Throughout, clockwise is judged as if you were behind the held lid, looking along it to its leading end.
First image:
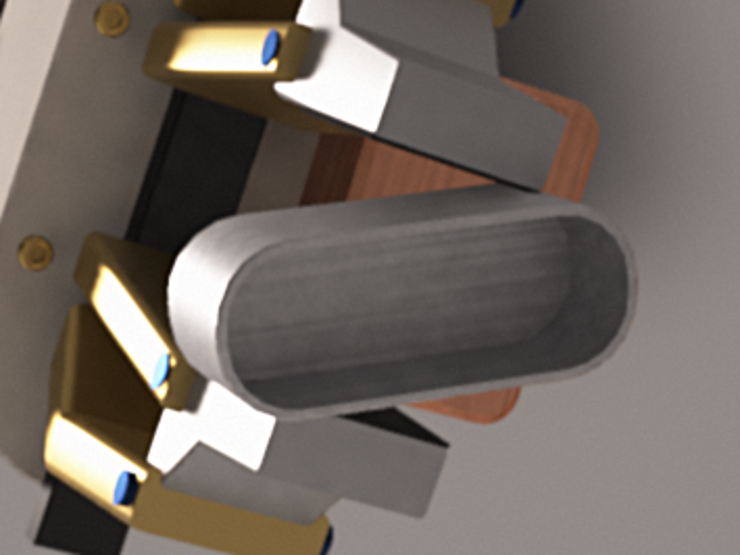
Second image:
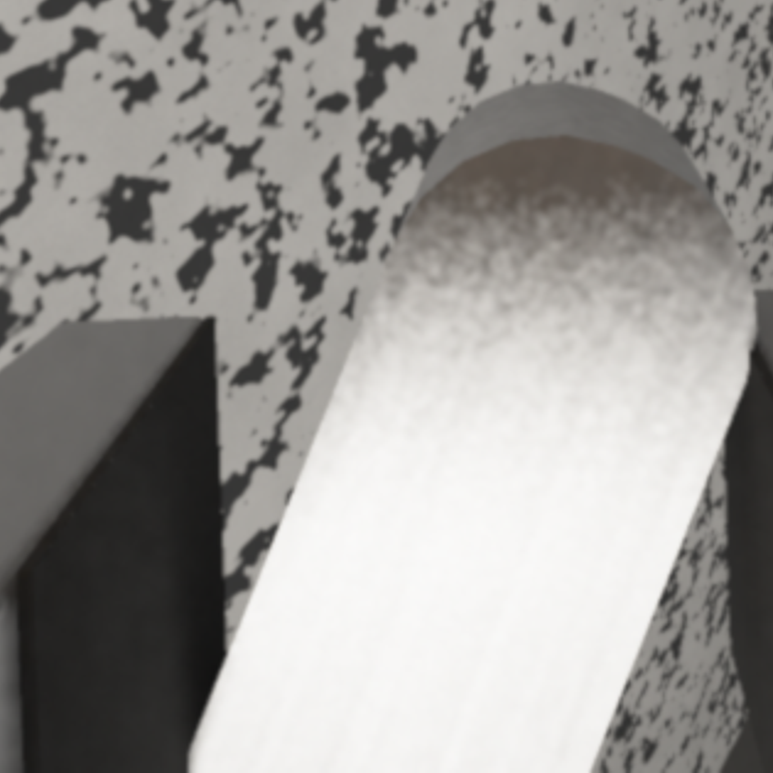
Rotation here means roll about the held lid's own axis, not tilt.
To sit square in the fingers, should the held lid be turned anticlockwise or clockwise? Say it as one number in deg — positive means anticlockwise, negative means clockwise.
+24

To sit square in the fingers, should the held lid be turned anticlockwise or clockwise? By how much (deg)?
Anticlockwise, 24°
